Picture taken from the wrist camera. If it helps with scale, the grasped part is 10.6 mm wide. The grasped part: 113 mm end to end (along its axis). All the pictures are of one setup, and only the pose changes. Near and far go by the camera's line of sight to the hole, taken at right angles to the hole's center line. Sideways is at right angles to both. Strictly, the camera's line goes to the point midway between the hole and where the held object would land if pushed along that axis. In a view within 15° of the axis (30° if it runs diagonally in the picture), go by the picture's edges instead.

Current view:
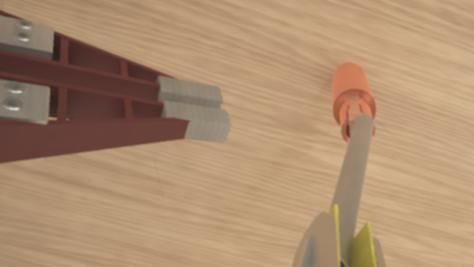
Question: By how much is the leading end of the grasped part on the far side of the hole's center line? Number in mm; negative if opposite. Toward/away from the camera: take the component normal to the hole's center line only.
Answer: -4
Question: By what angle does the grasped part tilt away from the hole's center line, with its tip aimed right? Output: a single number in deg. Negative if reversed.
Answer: 10
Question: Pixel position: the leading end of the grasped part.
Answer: (364, 123)
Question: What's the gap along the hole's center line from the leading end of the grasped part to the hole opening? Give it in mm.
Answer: 4 mm

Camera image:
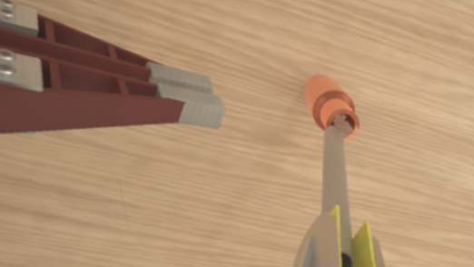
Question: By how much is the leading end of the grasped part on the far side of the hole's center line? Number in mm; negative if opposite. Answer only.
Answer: 0
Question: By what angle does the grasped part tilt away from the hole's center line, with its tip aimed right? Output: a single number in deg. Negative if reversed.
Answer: 9
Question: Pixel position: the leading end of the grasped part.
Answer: (333, 134)
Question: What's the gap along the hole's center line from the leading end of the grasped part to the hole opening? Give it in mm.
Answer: 5 mm

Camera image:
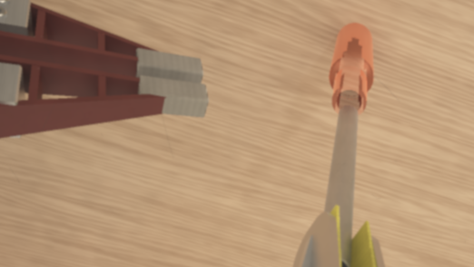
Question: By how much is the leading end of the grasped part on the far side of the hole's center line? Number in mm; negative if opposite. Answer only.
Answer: 4
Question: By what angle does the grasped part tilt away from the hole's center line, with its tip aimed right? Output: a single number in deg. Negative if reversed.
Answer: 0
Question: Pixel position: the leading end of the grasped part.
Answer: (348, 114)
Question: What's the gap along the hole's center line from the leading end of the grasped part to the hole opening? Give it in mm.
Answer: 7 mm

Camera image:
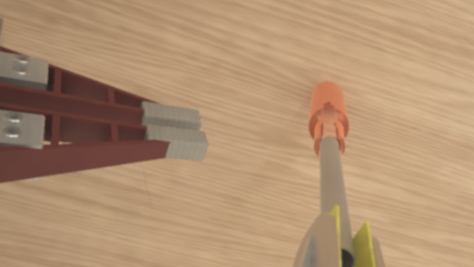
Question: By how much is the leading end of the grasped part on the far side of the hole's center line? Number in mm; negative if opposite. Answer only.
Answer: -7
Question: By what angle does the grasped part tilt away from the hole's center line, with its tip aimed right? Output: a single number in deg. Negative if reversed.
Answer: -1
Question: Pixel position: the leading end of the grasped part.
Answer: (329, 145)
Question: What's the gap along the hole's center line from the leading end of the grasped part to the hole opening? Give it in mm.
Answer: 17 mm

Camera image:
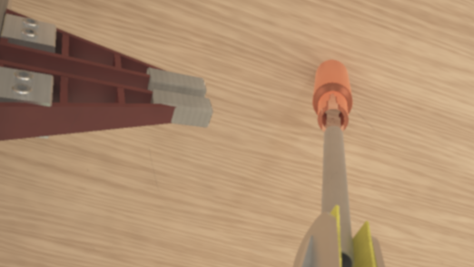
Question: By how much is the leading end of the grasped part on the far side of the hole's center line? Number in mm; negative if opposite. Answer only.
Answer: 0
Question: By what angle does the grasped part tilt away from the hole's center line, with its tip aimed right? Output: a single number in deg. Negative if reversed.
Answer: 0
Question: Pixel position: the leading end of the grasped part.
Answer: (333, 134)
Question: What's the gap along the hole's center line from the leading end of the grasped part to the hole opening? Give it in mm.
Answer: 26 mm

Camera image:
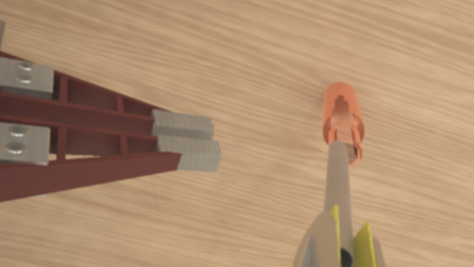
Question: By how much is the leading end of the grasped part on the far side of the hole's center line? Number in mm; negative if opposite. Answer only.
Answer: -5
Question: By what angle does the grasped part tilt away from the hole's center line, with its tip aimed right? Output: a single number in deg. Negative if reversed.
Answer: 1
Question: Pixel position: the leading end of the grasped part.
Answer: (337, 149)
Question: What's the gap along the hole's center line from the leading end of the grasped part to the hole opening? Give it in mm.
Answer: 5 mm

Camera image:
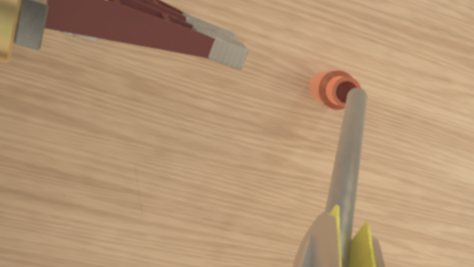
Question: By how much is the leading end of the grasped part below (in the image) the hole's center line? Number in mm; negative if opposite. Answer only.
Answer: 1
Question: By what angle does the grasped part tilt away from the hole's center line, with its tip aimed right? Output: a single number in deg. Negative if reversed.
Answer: 14
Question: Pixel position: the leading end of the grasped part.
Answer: (357, 97)
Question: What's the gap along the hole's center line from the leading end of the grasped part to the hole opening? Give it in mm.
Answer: Hard to tell when looking along the axis: probably 25 to 53 mm. A side view would help.
